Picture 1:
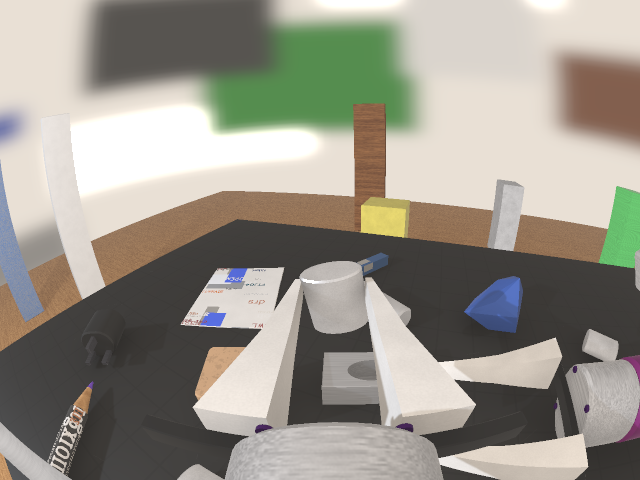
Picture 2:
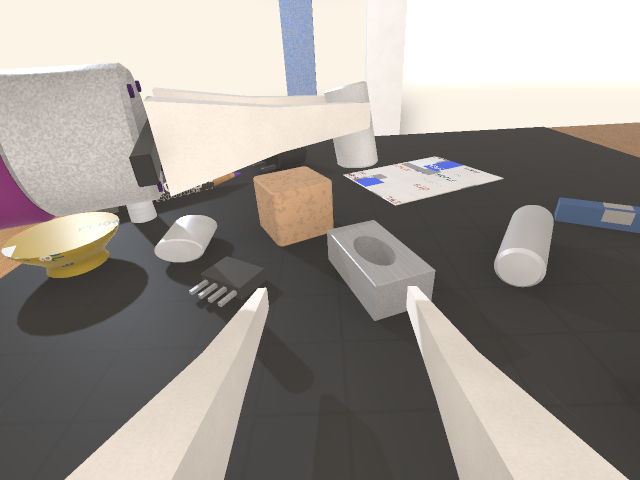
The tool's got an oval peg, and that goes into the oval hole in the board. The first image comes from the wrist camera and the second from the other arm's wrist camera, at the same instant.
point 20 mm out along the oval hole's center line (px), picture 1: x=374, y=351
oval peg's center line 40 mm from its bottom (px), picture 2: x=344, y=89
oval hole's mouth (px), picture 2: x=373, y=249
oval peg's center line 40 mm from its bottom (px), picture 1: x=330, y=272
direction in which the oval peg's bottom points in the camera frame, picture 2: [0.21, 0.90, 0.38]
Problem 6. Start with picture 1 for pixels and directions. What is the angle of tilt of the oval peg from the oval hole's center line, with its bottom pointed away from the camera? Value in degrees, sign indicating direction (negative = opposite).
7
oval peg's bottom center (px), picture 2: x=357, y=163
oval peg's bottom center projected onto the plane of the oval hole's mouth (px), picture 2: x=357, y=233
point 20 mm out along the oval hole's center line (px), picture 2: x=374, y=219
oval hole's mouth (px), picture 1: x=371, y=369
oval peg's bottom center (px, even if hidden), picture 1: x=341, y=323
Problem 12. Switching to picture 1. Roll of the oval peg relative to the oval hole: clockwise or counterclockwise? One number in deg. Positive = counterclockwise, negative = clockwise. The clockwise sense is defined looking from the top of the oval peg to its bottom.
1
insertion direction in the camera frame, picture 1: [0.03, 0.93, 0.37]
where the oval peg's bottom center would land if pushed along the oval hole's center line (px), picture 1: x=340, y=370
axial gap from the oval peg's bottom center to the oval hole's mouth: 45.8 mm
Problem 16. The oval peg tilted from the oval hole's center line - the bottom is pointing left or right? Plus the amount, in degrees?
right, 8°
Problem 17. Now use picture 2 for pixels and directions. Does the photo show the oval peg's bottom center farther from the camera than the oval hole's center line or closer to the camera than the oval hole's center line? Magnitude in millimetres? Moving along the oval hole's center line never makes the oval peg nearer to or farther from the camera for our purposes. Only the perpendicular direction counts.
farther, 20.7 mm
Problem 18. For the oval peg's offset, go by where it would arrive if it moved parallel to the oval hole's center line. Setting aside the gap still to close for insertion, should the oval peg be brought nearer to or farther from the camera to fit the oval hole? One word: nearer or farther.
nearer
